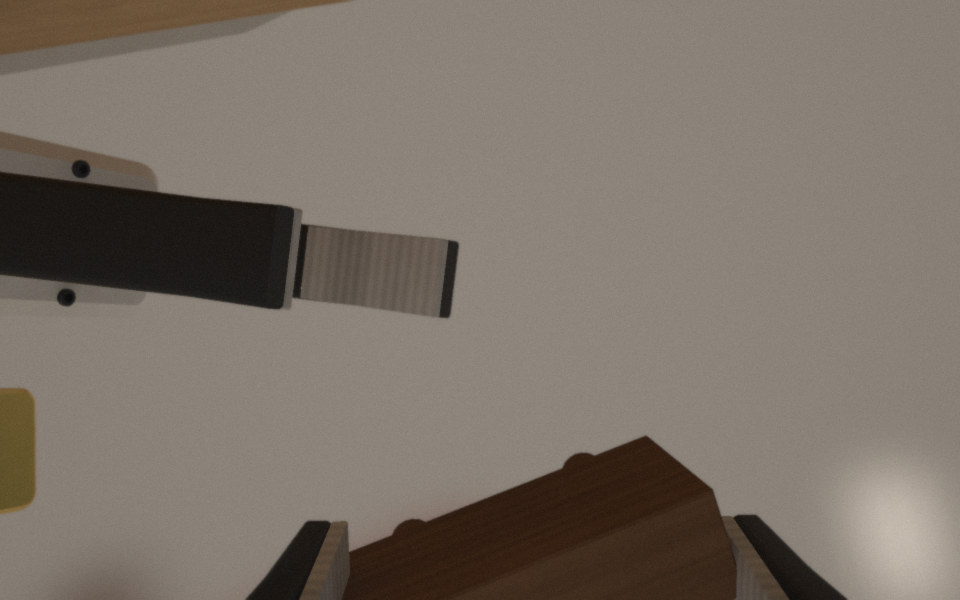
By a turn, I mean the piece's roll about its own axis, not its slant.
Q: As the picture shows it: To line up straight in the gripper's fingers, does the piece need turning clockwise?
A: Yes
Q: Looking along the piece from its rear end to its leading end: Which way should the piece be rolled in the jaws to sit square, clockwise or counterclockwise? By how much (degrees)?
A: Clockwise, 18 degrees
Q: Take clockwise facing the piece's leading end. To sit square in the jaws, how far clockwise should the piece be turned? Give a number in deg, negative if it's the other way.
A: -18
